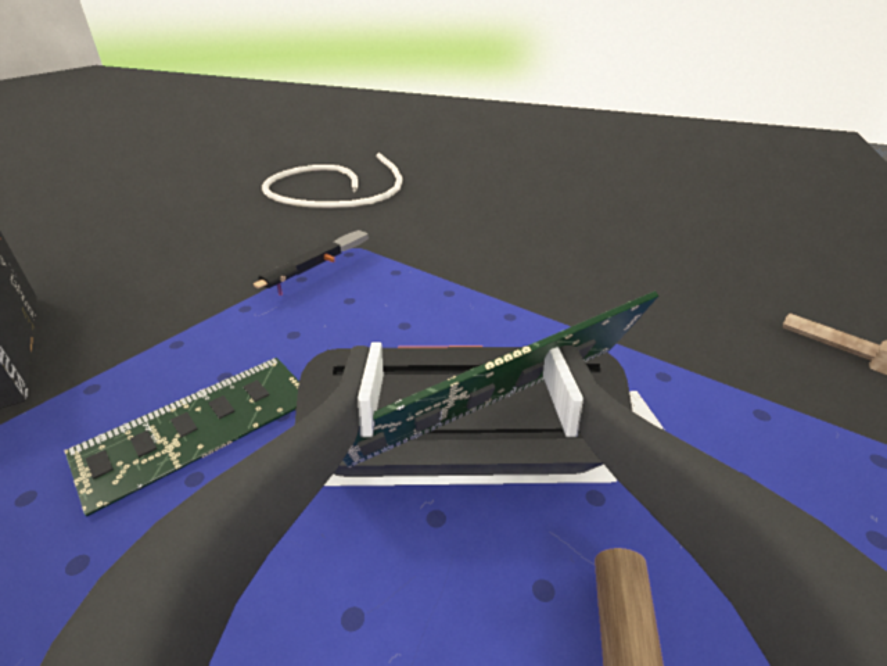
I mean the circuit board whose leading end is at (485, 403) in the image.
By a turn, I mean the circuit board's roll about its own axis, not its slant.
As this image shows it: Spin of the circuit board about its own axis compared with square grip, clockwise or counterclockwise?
Counterclockwise
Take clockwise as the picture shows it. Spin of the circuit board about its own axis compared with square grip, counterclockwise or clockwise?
Counterclockwise
